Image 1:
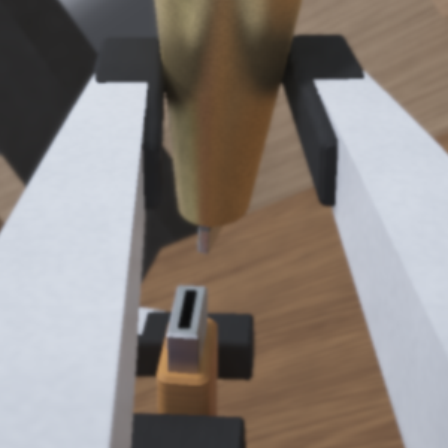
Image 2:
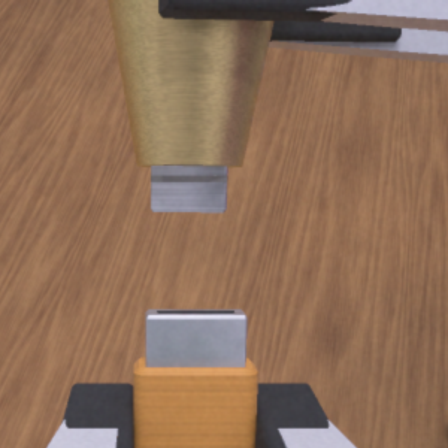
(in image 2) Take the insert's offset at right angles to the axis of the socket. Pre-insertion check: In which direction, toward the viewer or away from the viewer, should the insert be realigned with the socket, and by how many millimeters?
Toward the viewer, 3.4 mm

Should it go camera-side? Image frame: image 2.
Yes.

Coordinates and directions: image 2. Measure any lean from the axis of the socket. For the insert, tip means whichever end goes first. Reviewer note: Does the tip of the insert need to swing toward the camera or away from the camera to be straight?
The tip needs to swing 4° away from the camera.

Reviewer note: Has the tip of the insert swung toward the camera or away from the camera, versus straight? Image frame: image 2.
The tip has swung 4° toward the camera.

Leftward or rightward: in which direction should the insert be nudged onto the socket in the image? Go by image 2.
Rightward
